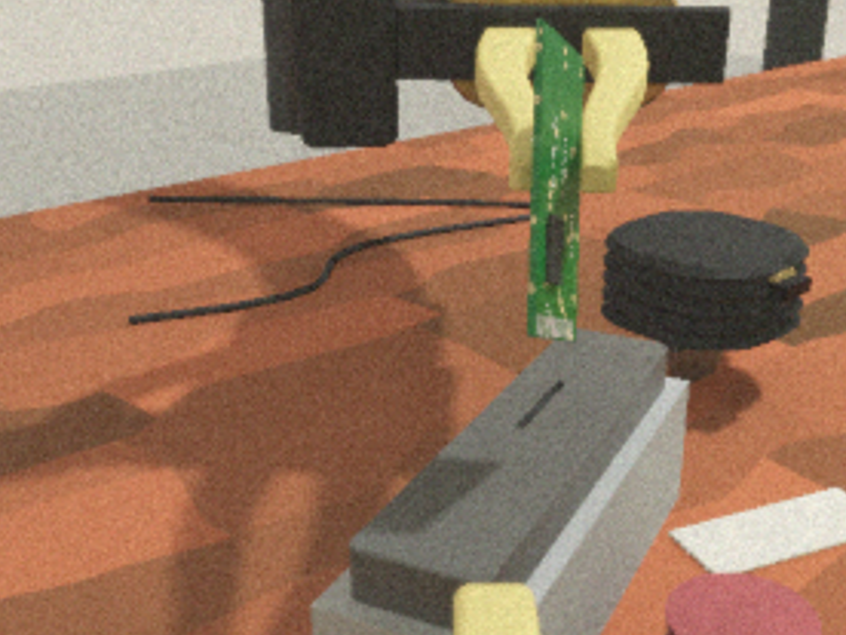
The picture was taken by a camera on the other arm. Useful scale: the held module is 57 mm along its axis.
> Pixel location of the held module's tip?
(552, 339)

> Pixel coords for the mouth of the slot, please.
(541, 403)

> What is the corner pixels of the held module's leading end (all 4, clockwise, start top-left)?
(526, 336), (535, 336), (576, 341), (568, 341)

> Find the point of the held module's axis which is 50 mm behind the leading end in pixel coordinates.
(560, 74)

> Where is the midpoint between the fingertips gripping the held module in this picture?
(563, 178)

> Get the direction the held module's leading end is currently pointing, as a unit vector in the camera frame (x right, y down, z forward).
[-0.03, 1.00, -0.03]

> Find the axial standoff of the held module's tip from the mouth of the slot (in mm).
27.4 mm

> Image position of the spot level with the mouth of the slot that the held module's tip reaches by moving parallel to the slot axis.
(548, 467)

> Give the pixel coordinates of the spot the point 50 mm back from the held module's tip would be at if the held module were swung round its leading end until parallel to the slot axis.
(562, 67)

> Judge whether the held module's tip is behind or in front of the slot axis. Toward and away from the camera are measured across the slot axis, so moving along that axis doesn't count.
in front

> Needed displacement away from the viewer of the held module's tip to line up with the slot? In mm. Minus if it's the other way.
+28.4

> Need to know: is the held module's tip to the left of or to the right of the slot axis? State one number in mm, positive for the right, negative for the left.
+1.9

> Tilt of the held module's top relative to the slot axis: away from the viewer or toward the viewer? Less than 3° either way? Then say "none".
away

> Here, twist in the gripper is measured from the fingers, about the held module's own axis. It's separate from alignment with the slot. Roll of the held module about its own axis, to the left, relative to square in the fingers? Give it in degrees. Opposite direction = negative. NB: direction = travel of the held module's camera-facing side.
+19
